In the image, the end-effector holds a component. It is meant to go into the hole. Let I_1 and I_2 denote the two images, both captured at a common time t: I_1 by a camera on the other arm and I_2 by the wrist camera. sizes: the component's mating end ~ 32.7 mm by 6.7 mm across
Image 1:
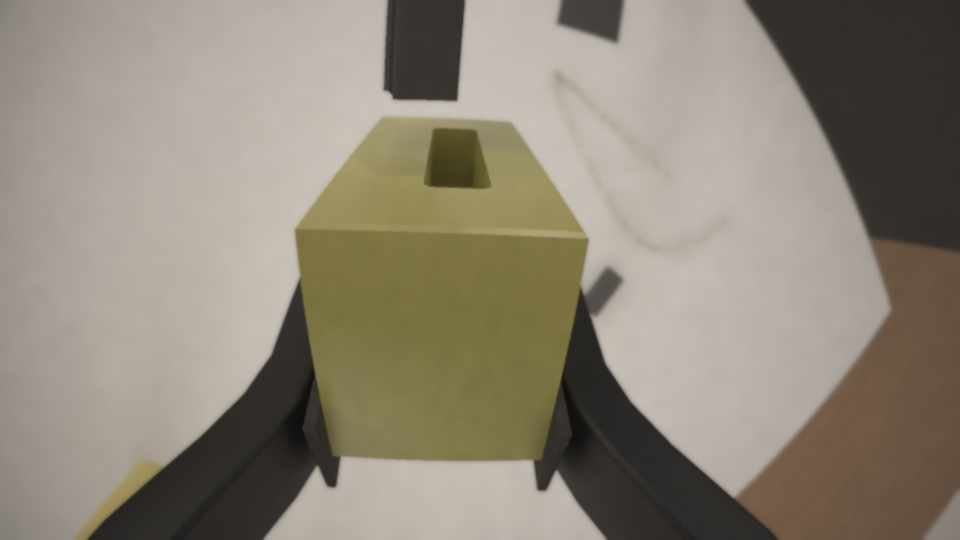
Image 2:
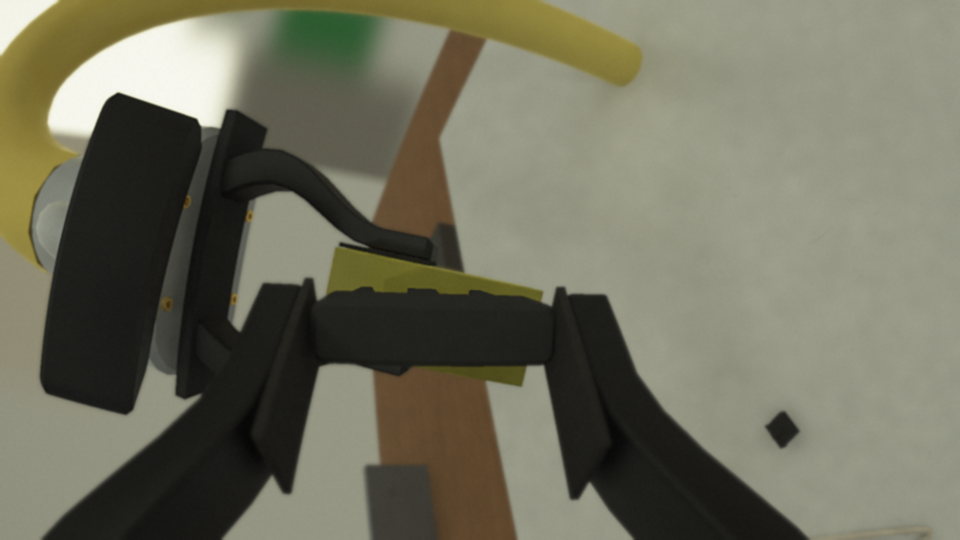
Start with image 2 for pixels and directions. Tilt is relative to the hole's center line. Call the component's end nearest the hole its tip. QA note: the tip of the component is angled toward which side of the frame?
Left
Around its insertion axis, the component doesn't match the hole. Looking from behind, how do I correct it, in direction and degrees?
Clockwise by 10°
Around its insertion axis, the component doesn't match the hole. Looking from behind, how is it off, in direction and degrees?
Counter-clockwise by 10°
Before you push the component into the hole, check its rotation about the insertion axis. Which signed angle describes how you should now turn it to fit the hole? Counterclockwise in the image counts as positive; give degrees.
-10°
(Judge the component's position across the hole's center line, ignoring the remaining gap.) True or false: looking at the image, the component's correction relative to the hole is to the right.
True
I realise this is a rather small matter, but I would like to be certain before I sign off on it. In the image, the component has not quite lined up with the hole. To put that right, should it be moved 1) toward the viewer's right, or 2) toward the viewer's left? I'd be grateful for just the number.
1
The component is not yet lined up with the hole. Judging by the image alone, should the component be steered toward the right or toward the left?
Toward the right
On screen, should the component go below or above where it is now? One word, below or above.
below
